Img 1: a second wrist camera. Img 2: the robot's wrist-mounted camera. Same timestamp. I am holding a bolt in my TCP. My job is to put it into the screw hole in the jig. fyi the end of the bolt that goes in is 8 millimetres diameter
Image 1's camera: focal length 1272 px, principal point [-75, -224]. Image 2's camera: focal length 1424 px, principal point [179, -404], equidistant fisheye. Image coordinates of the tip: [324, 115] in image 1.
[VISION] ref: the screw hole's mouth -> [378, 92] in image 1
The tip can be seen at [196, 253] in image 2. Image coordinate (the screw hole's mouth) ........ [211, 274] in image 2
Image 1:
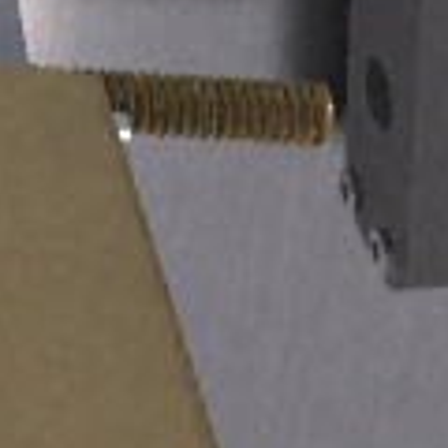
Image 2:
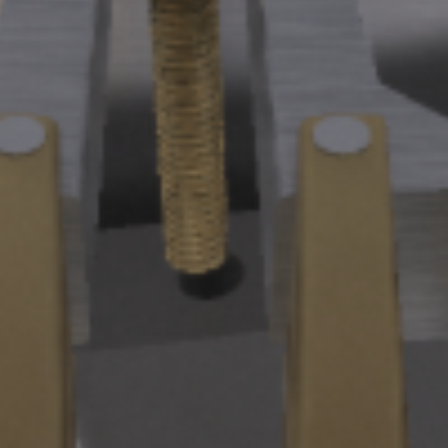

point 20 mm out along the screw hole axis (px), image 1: [214, 104]
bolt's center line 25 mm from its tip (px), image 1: [116, 101]
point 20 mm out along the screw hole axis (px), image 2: [182, 168]
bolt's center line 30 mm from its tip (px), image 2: [187, 71]
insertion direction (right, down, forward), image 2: [0.19, 0.93, 0.33]
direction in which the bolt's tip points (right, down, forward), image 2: [0.04, 0.95, 0.31]
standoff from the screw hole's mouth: 8 mm
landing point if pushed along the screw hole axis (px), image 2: [207, 291]
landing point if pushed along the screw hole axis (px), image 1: [387, 111]

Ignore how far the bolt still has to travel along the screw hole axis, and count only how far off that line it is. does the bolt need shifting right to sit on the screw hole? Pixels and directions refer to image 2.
yes

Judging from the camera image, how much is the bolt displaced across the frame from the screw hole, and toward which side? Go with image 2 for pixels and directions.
1 mm toward the left

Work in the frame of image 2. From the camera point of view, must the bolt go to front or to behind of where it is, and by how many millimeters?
To behind, 3 mm

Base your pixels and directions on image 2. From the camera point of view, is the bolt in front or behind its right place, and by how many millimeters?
In front, 3 mm

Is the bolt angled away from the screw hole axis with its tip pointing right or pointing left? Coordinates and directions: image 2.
left

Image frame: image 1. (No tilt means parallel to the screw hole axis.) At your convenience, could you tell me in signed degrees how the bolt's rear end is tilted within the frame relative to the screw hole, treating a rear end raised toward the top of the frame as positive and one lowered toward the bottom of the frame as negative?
+7.6°

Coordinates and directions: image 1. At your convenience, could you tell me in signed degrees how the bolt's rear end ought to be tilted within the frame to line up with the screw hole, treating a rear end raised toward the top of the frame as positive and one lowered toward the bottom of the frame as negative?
-7.6°
